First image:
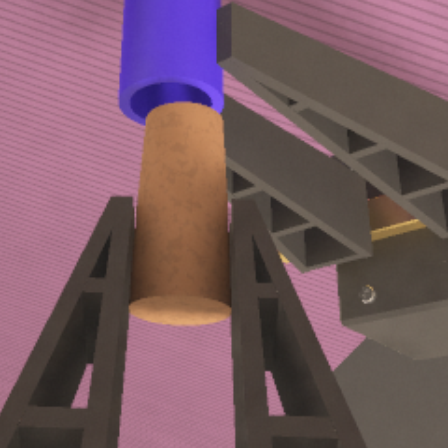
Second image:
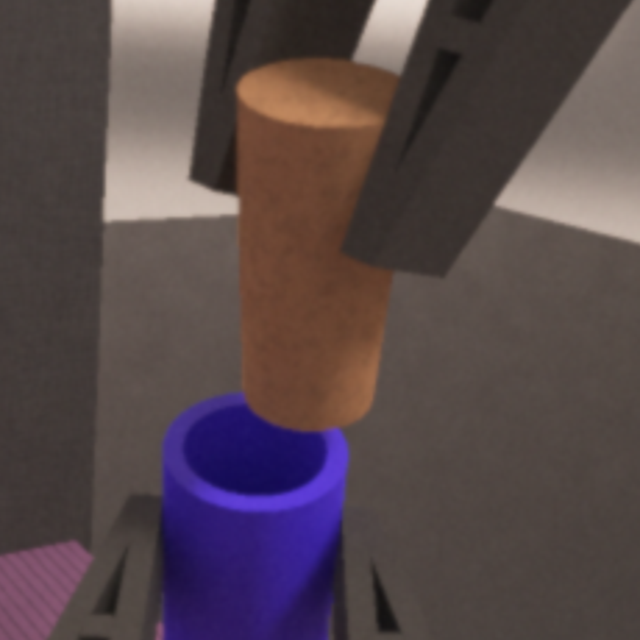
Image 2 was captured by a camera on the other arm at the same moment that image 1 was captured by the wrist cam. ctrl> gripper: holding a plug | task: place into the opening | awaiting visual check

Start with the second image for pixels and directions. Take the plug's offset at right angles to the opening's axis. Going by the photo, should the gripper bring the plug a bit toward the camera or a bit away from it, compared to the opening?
A bit toward the camera, 2 mm.
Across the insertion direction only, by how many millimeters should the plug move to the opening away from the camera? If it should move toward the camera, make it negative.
-2 mm
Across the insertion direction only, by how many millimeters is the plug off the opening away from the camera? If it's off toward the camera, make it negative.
+2 mm
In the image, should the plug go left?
Yes
